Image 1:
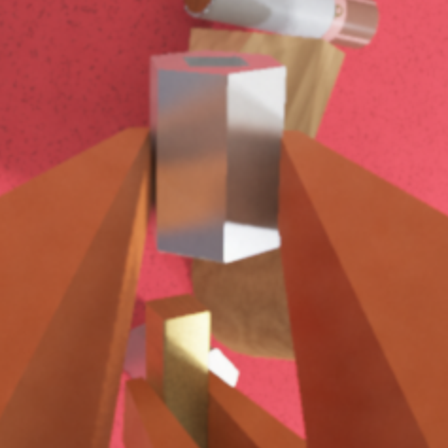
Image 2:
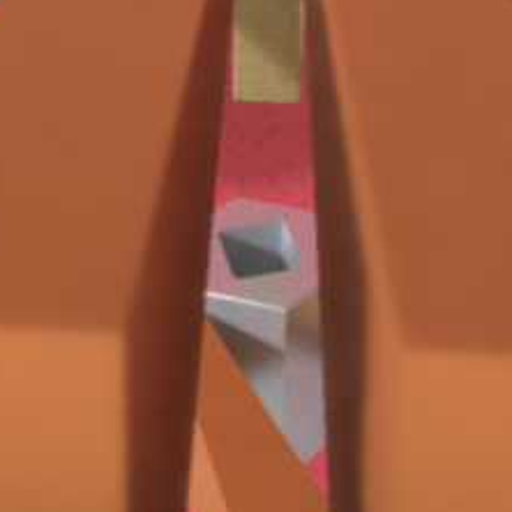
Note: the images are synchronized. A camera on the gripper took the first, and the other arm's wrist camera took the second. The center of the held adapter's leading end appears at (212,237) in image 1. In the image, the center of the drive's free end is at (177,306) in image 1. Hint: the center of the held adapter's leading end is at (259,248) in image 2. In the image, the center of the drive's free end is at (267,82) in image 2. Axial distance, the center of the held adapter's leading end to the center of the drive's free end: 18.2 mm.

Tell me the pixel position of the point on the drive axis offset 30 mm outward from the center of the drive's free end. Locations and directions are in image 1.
(178,151)
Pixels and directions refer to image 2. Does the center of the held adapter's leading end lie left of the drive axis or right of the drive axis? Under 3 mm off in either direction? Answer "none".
none
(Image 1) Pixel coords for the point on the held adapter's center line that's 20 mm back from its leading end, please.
(214,123)
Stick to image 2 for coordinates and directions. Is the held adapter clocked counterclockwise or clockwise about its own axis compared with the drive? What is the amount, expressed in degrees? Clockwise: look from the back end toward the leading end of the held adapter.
clockwise, 17 degrees
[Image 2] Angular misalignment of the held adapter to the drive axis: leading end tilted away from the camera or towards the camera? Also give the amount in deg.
away, 1 degree
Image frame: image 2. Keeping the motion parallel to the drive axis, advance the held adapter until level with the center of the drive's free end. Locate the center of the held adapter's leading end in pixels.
(261,137)
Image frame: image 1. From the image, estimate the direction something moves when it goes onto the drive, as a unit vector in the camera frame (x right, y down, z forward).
[0.00, 0.97, 0.22]
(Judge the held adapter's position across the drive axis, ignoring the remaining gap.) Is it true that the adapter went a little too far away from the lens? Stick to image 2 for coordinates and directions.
No
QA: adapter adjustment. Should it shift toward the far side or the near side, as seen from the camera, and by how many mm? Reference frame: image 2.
Far side, 13.2 mm
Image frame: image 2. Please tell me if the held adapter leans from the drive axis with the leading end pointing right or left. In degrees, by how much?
0 degrees
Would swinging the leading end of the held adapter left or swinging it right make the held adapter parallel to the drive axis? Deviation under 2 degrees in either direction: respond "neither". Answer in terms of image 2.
neither
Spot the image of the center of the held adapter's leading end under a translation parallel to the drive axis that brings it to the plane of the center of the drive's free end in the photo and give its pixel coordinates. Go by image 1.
(211,335)
